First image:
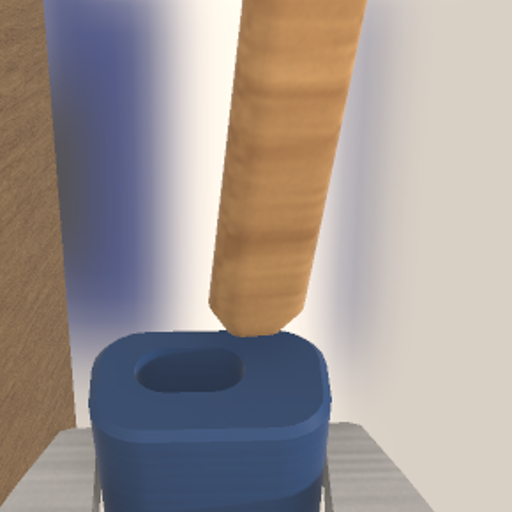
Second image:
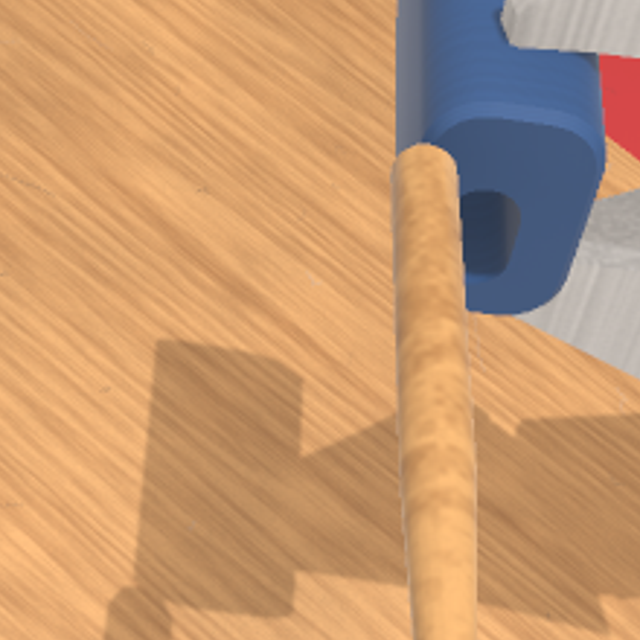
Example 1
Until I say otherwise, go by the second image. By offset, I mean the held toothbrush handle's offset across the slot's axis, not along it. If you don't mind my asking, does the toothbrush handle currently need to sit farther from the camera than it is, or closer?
farther

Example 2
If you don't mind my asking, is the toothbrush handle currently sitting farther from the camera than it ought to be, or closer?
closer

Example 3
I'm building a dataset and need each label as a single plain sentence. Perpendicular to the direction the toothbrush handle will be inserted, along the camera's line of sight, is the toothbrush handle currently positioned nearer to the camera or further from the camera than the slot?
It is positioned nearer to the camera.

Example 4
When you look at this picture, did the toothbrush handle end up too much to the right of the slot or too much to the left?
left

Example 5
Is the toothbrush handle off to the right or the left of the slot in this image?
The left

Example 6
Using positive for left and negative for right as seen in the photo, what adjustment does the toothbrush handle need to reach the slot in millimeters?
-6.2 mm

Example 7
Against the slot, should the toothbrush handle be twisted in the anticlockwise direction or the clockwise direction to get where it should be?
clockwise

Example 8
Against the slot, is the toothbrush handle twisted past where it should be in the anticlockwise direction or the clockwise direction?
anticlockwise

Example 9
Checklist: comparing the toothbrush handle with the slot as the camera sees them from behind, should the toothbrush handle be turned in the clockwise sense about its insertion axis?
Yes

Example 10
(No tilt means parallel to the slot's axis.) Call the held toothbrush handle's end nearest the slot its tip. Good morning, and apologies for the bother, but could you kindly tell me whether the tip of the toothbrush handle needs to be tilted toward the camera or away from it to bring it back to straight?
Toward

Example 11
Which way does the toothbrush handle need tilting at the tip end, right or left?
Right

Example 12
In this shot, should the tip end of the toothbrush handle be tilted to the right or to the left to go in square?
It should be tilted to the right.
